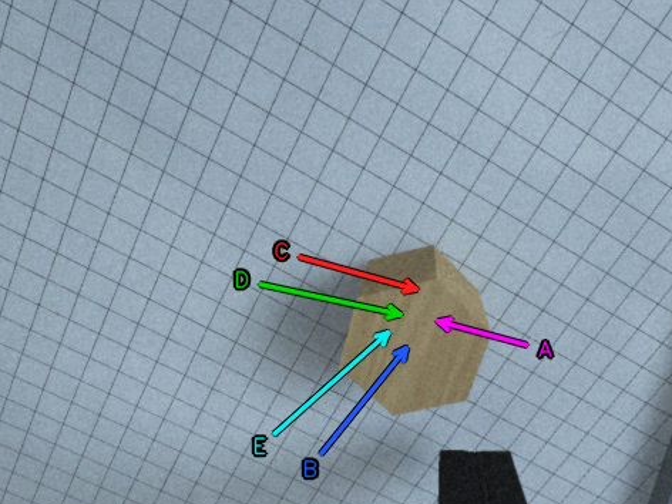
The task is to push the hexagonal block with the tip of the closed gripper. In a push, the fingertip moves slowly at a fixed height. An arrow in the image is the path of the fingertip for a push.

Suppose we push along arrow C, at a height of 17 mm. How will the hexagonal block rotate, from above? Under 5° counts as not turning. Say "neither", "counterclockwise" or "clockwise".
clockwise
